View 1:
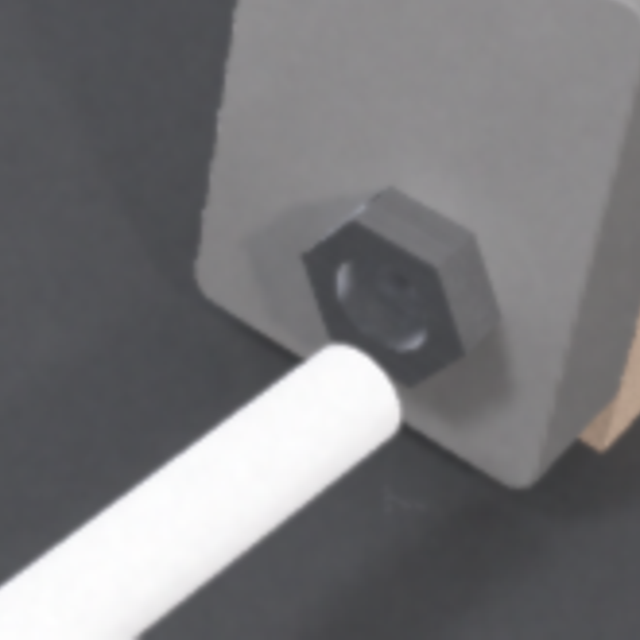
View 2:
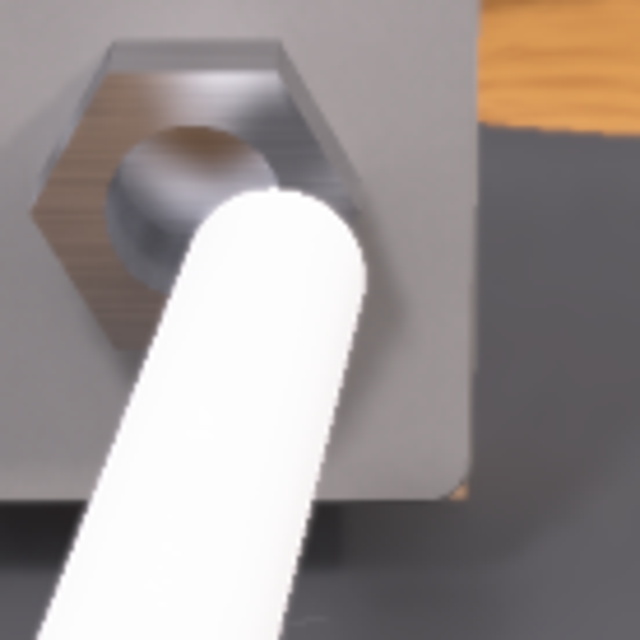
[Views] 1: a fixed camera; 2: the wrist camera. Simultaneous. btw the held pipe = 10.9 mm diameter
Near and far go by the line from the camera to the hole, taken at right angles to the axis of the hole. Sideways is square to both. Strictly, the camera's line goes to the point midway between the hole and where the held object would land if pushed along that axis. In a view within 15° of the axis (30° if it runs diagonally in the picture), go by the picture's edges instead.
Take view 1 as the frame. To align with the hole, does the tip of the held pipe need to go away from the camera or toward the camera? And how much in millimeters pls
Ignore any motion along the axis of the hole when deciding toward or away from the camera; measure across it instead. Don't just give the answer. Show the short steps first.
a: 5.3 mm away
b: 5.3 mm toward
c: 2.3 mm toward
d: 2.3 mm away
View 1: tip at (356, 393), hole at (381, 304)
View 2: tip at (275, 277), hole at (194, 213)
Let g be the gap along the axis, d the offset away from view 1's camera, and s the offset downward in view 1
s ≈ 4.9 mm
In view 1 it looks 8.5 mm out along the axis: 0.75 g + 0.67 d - 0.01 s = 8.5
In view 2 it looks 3.2 mm out along the axis: 0.3 g + 0.92 d + 0.26 s = 3.2
Solving: g = 13.4 mm, d = -2.3 mm
So: d
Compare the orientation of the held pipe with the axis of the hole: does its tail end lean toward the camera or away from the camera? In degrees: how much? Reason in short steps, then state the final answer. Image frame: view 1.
Tip at (356, 393)
30 mm back along its center line: (171, 534)
If it were straight, that would be at (189, 549)
The difference has a component of 4.7 px away from the camera
At about 5.79 px/mm, that's 4.7 / 5.79 = 0.8 mm
Its tail end leans asin(0.8 / 30) = 2° that way, so its tip points toward the camera
So: away, 2 deg
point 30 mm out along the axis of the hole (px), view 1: (223, 448)
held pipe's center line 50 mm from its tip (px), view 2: (176, 589)
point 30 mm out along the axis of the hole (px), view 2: (174, 370)
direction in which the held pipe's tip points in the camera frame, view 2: [0.08, -0.44, 0.90]
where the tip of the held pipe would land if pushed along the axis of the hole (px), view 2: (279, 211)
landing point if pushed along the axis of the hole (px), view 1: (424, 329)
